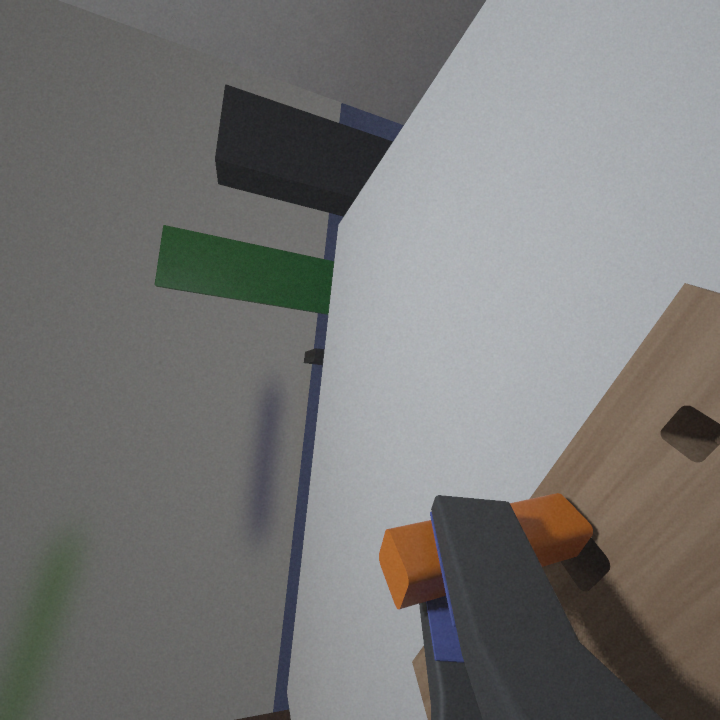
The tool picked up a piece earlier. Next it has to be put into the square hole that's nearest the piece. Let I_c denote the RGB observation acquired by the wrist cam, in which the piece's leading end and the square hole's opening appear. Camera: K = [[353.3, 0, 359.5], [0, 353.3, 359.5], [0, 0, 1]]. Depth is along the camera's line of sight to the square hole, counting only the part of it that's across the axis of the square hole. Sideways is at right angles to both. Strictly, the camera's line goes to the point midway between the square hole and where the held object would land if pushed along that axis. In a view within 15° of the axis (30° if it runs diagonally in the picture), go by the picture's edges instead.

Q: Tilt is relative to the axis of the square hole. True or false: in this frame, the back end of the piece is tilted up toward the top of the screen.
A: False

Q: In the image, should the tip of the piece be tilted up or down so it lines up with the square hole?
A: down

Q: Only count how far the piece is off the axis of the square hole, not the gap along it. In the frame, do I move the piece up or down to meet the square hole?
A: down

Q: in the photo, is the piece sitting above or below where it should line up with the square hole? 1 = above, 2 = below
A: 1
